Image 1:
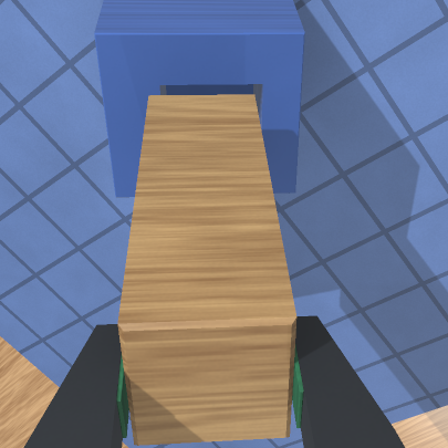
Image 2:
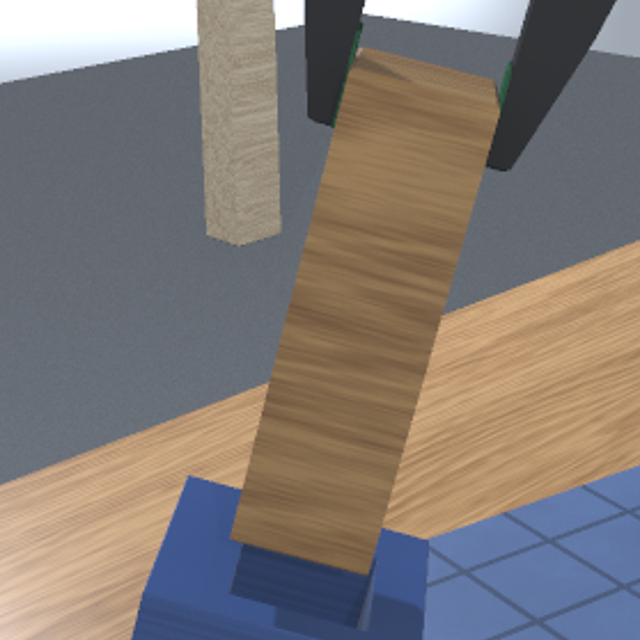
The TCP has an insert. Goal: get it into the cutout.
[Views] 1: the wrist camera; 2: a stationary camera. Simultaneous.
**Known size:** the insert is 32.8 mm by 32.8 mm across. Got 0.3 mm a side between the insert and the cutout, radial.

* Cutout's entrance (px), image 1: (212, 131)
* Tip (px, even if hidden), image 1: (203, 142)
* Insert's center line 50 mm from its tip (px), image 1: (206, 221)
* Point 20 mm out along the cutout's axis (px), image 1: (214, 160)
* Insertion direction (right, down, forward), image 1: [-0.10, -0.63, 0.77]
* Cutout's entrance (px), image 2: (305, 575)
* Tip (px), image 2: (304, 528)
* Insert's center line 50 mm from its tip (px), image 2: (355, 338)
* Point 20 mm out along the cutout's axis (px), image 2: (325, 504)
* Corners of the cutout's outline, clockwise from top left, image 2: (248, 523), (377, 558), (368, 632), (228, 593)
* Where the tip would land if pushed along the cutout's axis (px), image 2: (293, 568)
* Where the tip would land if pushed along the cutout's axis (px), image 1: (203, 126)
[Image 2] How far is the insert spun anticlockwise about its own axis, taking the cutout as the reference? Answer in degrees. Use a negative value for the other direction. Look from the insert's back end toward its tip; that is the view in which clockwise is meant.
0
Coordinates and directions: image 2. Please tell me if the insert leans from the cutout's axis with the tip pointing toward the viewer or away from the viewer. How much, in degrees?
Toward, 3°
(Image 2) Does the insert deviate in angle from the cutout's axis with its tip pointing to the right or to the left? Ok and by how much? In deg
0°
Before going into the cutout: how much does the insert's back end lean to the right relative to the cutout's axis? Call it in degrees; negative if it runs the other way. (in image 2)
0
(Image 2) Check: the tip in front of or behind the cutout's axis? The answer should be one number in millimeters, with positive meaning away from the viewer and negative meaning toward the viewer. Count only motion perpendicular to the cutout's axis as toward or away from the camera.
+1.7
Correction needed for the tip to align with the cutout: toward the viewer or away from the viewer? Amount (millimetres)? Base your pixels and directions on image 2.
Toward, 1.7 mm
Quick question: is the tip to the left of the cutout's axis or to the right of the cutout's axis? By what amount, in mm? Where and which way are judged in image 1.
Left, 3.2 mm
